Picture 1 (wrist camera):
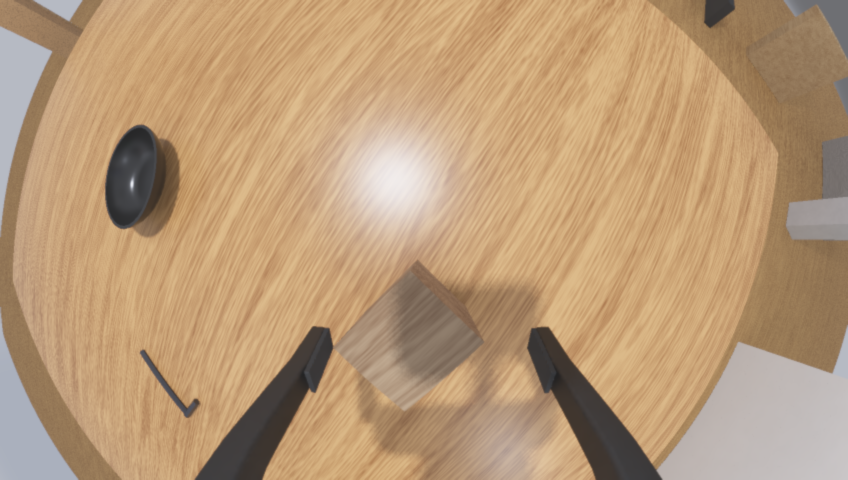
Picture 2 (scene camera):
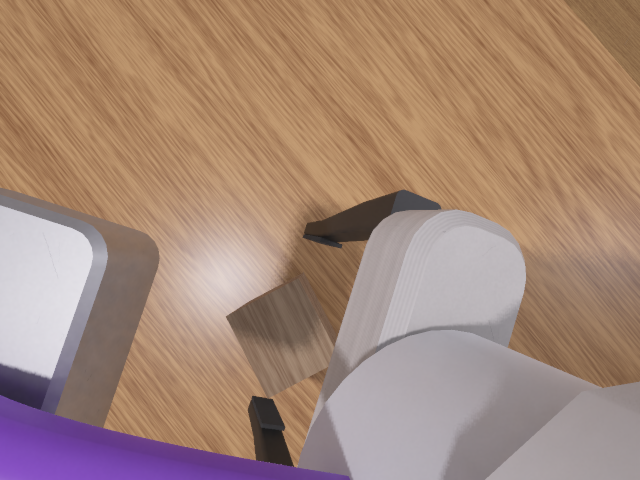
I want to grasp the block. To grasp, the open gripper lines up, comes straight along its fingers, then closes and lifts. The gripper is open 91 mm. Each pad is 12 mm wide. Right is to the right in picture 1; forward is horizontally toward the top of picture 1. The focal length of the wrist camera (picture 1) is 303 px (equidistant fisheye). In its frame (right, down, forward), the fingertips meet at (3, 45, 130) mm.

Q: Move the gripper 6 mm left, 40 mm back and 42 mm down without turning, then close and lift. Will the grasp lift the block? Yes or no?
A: No

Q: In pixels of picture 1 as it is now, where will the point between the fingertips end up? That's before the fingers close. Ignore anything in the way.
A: (419, 378)
